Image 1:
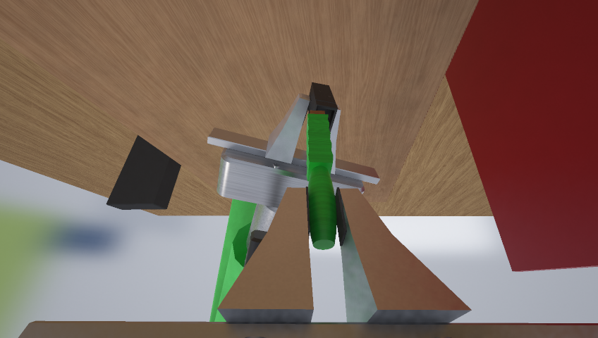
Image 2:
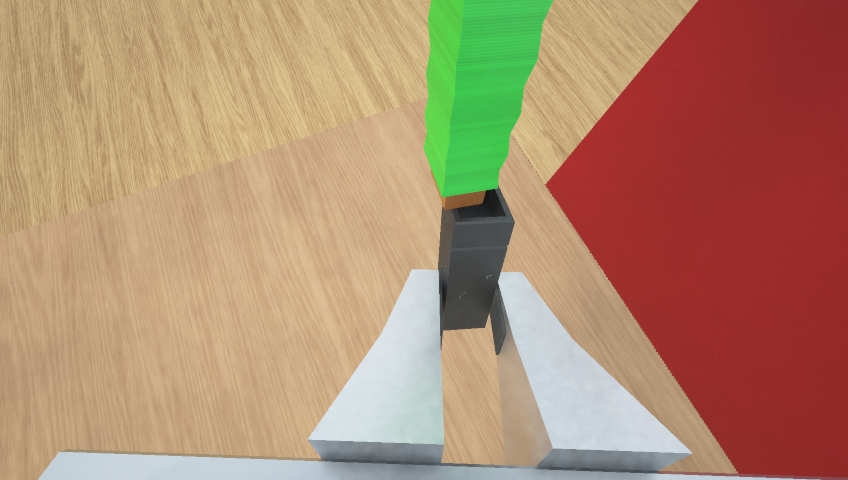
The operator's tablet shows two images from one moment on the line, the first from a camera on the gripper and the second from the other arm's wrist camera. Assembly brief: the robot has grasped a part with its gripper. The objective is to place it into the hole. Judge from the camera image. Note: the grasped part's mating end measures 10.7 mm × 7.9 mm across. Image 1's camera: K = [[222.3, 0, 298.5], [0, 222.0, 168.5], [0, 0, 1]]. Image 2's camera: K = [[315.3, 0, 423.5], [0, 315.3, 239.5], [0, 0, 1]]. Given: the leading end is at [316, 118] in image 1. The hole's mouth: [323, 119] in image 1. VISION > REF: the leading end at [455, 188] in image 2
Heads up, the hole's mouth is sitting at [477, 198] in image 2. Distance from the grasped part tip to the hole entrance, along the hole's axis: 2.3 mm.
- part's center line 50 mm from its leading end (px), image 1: [320, 191]
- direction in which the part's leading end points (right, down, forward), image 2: [-0.03, 0.58, 0.81]
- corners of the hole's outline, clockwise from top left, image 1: [318, 107], [334, 110], [329, 129], [313, 127]
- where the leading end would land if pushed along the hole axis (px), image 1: [316, 116]
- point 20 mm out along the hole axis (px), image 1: [328, 136]
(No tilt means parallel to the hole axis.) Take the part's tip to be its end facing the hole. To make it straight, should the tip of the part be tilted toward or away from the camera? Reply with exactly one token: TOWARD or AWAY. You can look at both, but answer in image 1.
AWAY
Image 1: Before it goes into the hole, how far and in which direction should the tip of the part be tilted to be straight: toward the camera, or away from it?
9.5° away from the camera
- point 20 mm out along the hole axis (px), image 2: [492, 102]
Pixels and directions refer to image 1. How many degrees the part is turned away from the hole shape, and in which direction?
9.0° counterclockwise
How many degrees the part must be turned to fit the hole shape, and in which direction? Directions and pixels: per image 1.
9.0° clockwise
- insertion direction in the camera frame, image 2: [-0.01, 0.72, 0.70]
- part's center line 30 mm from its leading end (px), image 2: [481, 24]
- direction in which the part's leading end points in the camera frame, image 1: [0.02, -0.75, 0.67]
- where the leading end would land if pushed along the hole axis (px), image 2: [454, 197]
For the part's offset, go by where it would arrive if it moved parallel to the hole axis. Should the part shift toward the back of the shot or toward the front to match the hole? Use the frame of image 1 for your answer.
Toward the back
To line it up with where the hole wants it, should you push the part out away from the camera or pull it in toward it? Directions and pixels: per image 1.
Push out
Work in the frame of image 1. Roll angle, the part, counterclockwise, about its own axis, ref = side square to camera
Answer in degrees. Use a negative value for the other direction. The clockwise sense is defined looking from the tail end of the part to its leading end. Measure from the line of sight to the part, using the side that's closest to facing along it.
-7.8
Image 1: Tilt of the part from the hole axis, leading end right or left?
right
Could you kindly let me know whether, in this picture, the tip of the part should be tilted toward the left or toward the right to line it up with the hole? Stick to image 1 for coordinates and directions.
The tip should be tilted toward the left.
